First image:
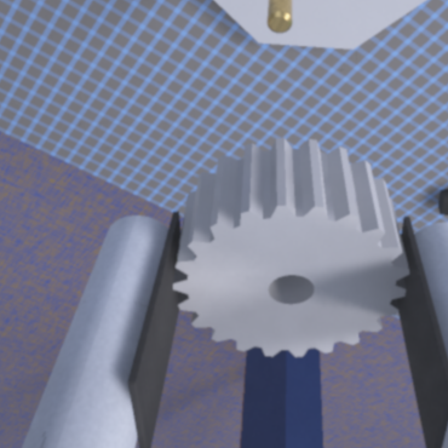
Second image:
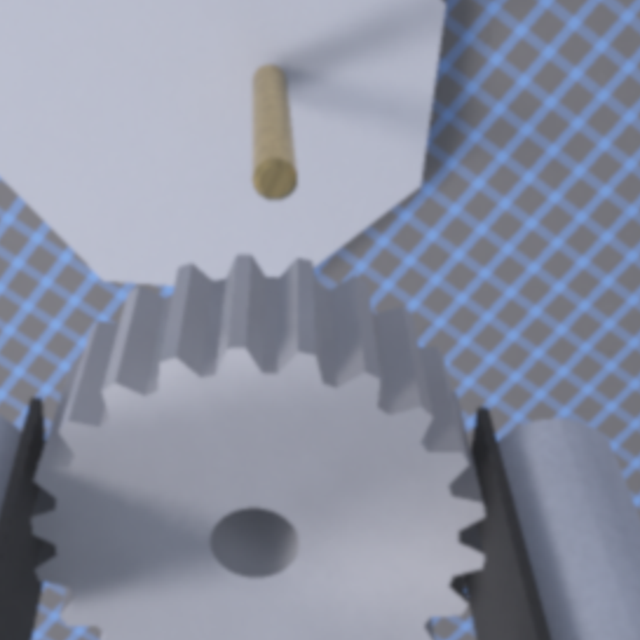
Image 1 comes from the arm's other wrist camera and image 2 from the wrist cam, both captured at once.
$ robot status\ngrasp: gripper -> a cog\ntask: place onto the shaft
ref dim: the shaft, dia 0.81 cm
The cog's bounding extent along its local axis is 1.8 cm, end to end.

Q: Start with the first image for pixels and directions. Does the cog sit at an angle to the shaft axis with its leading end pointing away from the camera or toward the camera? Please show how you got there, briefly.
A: Leading end at (288, 219)
10 mm back along its center line: (290, 256)
If it were straight, that would be at (288, 259)
The difference has a component of 2.0 px toward the camera
At about 3.13 px/mm, that's 2.0 / 3.13 = 0.6 mm
Its back end leans asin(0.6 / 10) = 3° that way, so its leading end points away from the camera
Answer: away
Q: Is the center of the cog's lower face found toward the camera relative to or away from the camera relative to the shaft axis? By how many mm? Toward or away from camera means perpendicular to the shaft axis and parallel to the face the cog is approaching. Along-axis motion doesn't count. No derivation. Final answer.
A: 0.0 mm
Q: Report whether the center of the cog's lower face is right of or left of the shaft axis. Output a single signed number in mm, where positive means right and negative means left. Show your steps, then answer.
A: Leading end at (288, 219), shaft at (279, 24)
Gap along the axis ≈ 78.7 mm
Pushed straight on, it lands at (290, 24)
Its miss has a component of 10.5 px right
Scale that way ≈ 3.15 px/mm
Offset = 10.5 / 3.15 = 3.3 mm
Answer: 3.3
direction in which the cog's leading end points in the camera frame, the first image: [-0.01, -0.57, 0.82]
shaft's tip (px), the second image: (275, 181)
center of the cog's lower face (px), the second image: (259, 430)
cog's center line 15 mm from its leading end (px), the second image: (255, 524)
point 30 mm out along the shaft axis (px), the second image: (279, 251)
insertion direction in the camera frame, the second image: [0.01, -0.34, 0.94]
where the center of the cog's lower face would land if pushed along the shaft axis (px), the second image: (256, 181)
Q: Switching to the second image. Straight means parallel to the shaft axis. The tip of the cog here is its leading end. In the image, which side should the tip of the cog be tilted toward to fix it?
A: Left
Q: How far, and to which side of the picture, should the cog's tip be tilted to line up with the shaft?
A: 2° to the left
